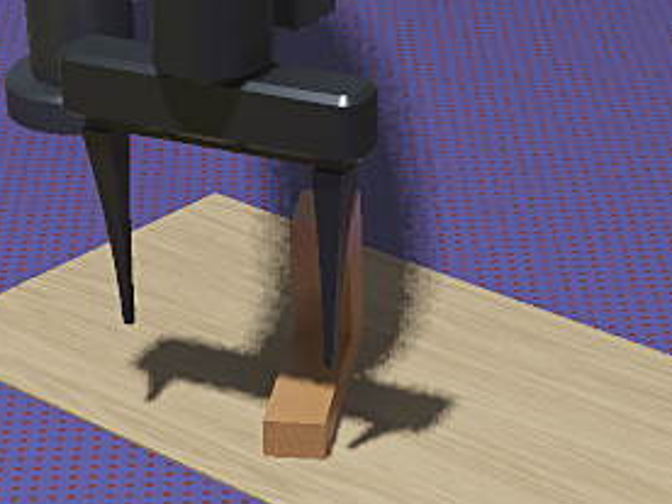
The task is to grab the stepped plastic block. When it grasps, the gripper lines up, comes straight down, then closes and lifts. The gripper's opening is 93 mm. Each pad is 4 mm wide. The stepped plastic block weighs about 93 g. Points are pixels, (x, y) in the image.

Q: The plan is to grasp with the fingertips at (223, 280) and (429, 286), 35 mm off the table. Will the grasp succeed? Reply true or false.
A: true
